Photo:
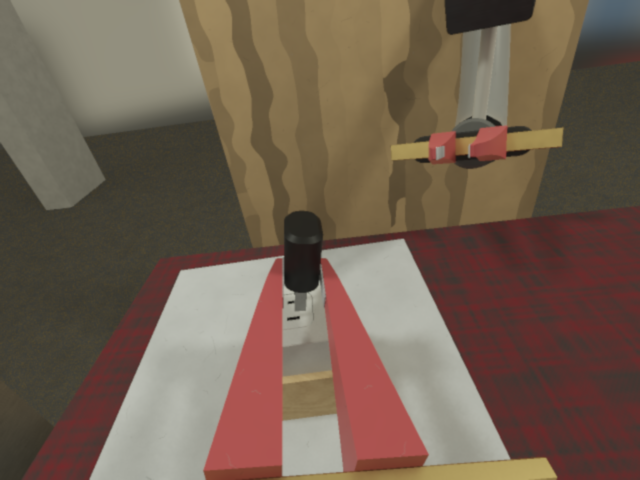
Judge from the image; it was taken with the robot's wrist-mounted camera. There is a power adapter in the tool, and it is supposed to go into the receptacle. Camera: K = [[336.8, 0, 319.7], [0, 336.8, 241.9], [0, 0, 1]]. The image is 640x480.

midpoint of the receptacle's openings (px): (293, 309)
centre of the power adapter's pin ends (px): (299, 302)
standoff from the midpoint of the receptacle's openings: 3.4 mm
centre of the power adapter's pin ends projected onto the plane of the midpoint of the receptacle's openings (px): (300, 306)
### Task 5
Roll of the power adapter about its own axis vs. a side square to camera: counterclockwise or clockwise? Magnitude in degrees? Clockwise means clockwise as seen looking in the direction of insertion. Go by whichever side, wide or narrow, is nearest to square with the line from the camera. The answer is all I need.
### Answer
counterclockwise, 4°
